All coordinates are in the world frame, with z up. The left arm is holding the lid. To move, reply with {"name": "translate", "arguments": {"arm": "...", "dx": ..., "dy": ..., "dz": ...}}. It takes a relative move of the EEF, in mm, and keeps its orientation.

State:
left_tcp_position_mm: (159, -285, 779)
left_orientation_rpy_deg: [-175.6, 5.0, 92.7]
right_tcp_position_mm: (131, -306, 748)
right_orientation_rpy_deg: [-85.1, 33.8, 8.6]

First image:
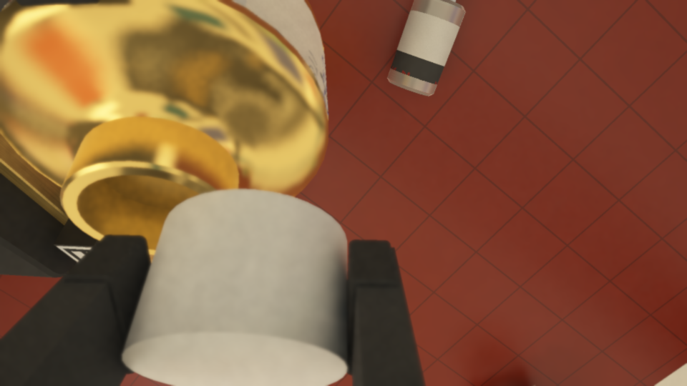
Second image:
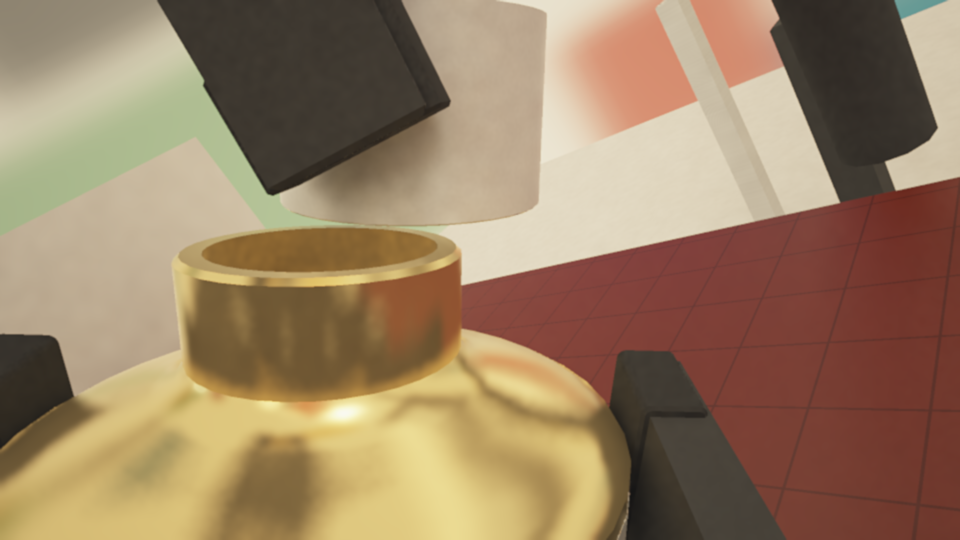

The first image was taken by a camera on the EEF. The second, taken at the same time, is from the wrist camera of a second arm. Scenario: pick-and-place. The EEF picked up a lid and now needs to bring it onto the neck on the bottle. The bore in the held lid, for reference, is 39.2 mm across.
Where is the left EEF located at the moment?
(159, -285, 779)
